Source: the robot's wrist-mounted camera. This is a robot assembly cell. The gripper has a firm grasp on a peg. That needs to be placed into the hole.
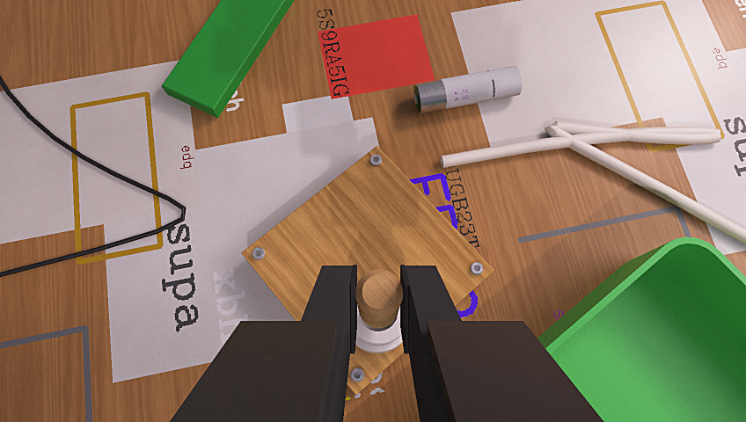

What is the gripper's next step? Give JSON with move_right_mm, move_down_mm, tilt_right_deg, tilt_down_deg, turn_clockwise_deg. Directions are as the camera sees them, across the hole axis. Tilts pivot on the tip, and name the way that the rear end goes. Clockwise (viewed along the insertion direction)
{"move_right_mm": 0.0, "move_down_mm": 0.0, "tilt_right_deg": 0, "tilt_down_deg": 0, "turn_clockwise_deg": 0}
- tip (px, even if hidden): x=378, y=308
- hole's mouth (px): x=378, y=311
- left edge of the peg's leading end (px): x=364, y=308
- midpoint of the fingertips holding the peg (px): x=378, y=295
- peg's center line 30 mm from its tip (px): x=379, y=295
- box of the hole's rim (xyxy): [358, 291, 397, 331]
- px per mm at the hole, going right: 2.7
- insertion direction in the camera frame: [0.00, 0.30, 0.95]
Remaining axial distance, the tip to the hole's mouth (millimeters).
Unclear when looking along the axis: about 0 to 20 mm. A look from the side would help.
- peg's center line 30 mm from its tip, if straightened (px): x=379, y=295
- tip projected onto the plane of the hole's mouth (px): x=378, y=311
